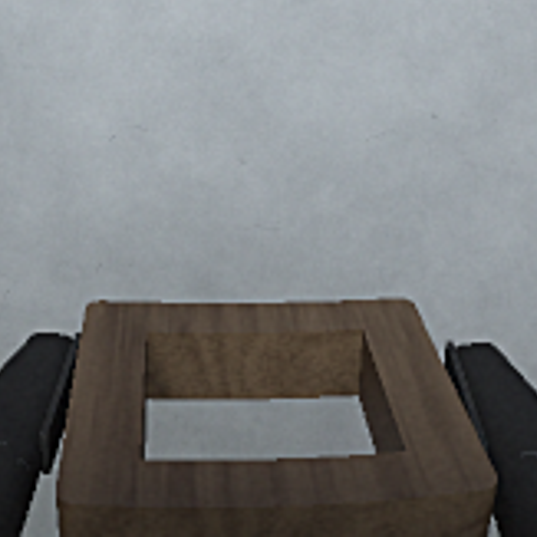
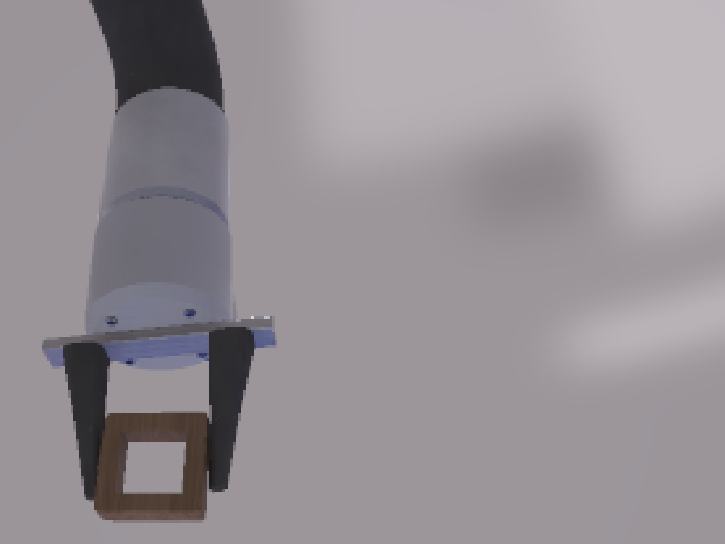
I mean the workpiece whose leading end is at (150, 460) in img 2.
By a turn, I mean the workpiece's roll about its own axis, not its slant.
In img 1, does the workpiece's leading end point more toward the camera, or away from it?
away
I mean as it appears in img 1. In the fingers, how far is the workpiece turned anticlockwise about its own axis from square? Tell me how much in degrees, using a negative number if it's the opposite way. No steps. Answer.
5
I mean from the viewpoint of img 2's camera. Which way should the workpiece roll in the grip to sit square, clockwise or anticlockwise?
anticlockwise
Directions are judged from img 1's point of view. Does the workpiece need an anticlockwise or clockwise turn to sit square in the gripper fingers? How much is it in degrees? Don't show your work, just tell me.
5° clockwise
